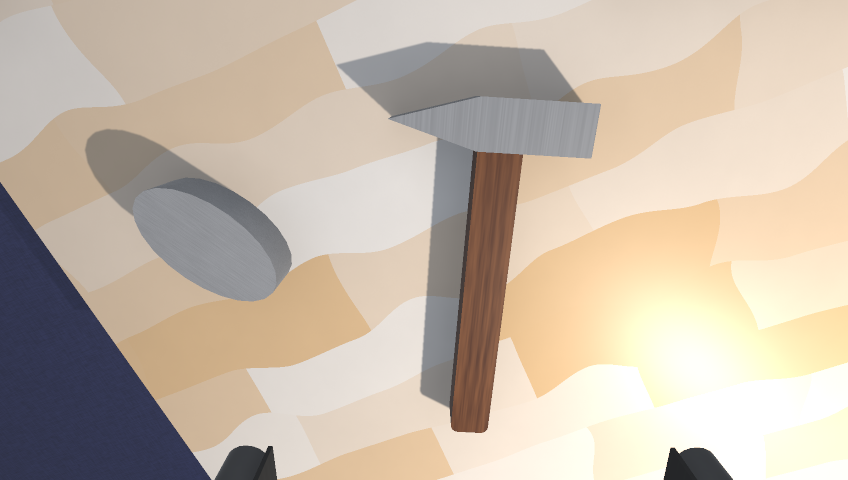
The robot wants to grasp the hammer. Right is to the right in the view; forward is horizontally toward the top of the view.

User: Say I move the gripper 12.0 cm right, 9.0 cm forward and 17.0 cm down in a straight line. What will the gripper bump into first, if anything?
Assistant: Nothing
